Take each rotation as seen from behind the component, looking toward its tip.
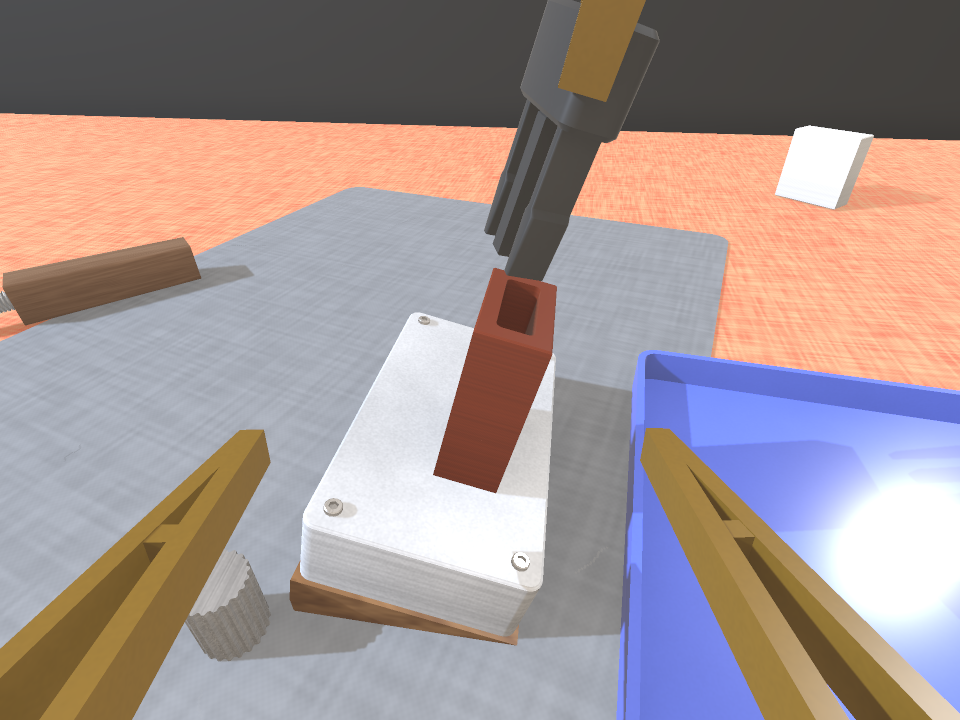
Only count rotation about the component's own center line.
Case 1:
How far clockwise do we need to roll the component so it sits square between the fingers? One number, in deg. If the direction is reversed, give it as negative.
22
